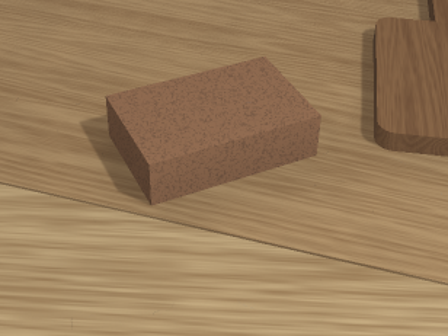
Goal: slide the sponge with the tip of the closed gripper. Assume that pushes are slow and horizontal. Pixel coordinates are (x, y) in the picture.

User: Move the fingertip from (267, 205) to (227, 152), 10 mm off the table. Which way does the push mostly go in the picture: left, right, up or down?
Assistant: up

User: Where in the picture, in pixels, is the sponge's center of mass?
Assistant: (212, 125)

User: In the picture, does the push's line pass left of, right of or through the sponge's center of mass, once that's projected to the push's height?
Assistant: Through it

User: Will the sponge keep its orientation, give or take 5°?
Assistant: Yes
